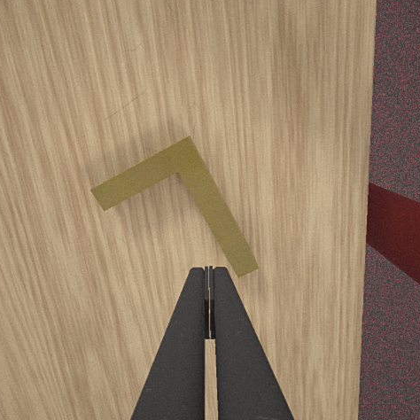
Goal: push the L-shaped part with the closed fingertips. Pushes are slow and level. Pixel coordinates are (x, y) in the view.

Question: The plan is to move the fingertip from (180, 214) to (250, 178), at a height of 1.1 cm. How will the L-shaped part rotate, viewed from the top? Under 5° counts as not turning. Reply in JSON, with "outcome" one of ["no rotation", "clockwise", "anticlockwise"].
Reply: {"outcome": "anticlockwise"}
